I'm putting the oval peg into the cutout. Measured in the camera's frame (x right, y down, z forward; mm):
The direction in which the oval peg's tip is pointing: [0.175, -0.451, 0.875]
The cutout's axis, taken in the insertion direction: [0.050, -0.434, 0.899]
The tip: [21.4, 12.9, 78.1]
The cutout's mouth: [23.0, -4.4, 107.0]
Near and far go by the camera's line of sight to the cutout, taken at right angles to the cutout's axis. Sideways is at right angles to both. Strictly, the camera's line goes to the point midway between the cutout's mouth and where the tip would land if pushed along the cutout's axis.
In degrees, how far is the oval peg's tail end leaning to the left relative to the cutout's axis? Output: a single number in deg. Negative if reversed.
7.3

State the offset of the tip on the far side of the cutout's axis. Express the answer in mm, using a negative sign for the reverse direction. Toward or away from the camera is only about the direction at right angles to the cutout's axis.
3

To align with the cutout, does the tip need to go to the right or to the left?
Right
